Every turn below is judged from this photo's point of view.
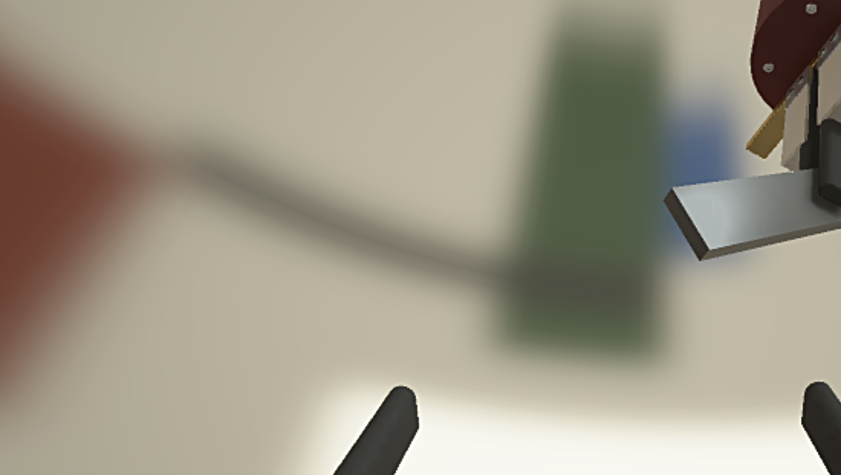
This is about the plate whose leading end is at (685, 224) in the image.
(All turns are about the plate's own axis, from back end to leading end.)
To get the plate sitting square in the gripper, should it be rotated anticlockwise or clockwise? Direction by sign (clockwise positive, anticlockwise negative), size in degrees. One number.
0
